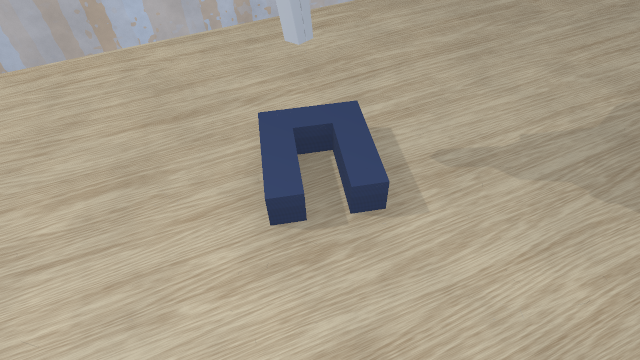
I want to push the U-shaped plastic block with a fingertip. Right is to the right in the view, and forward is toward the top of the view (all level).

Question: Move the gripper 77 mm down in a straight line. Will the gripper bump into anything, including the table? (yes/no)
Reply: yes
